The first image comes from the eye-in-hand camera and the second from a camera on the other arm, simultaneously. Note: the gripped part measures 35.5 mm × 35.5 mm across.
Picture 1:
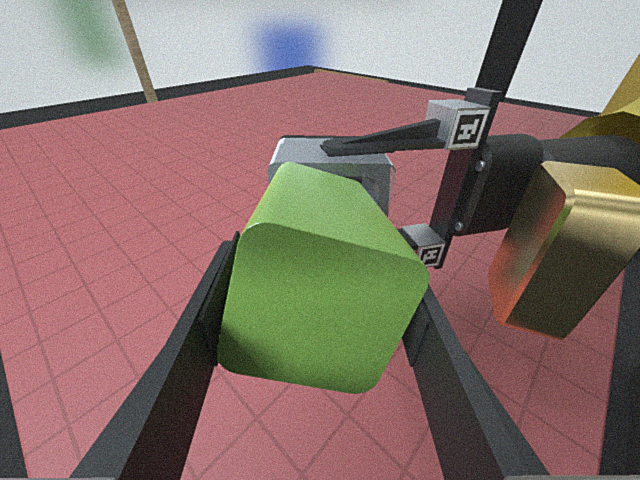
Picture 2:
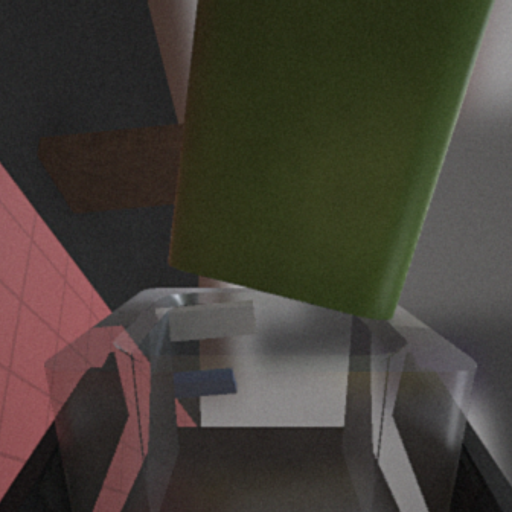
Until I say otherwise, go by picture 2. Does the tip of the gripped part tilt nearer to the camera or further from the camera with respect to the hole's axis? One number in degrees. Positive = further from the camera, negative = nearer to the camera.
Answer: 1
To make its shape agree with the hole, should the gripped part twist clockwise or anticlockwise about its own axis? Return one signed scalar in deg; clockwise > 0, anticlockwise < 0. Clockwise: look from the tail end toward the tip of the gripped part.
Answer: -16
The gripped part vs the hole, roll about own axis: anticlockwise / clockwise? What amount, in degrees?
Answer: 16° clockwise
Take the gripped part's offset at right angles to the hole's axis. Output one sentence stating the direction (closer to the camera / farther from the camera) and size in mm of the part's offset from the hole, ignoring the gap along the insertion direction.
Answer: The part is 8 mm farther from the camera.
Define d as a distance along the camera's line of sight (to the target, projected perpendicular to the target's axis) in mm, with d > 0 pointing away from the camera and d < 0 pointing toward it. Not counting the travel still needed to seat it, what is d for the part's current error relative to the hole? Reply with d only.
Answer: 8
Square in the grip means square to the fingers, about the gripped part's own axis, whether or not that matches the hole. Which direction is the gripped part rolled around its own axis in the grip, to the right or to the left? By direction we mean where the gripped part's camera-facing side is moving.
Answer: left
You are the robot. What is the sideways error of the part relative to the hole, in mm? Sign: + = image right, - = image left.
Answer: +6 mm
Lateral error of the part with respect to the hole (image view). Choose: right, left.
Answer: Right
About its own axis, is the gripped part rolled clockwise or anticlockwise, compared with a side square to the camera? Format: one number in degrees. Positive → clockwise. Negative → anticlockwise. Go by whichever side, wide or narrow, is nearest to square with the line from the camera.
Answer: 10
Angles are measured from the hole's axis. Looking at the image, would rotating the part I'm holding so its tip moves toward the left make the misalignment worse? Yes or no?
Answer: Yes
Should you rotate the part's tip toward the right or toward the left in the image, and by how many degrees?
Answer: Toward the right, 11°
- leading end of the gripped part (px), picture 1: (312, 213)
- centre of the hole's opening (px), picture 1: (329, 219)
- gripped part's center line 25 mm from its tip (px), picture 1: (313, 237)
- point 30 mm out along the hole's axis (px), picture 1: (333, 262)
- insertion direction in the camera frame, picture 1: [-0.01, -0.57, 0.82]
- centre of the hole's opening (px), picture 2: (260, 315)
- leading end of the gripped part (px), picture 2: (293, 277)
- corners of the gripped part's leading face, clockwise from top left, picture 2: (155, 264), (233, 248), (391, 286), (393, 325)
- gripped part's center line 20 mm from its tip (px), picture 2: (320, 155)
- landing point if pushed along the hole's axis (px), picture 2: (292, 305)
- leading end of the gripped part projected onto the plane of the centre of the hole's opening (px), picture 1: (312, 207)
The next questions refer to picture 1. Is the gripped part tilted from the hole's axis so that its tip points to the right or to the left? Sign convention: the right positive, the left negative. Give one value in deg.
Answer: -2
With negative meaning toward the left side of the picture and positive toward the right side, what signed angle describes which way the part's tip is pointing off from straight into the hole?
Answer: -2°
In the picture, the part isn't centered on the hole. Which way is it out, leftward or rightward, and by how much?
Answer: Leftward, 7 mm
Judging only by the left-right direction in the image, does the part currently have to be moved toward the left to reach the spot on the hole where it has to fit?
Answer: No
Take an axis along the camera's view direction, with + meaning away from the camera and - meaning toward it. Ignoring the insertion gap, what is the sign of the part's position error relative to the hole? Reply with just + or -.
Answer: -
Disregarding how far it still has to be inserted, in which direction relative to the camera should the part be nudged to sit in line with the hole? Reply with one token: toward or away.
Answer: away
